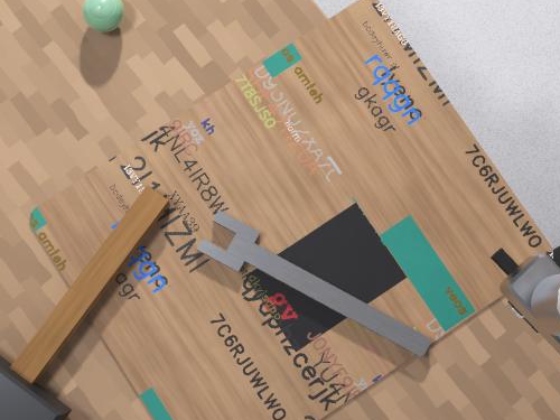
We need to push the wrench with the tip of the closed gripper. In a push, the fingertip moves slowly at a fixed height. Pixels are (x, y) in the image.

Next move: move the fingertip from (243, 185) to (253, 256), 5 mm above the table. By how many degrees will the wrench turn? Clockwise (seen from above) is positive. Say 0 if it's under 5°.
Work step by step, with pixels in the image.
In the image, it goes mostly down.
The center of mass is at (306, 283).
The push's line passes left of the center of mass.
Pushing down, left of the center of mass, turns it counterclockwise.
Answer: -13
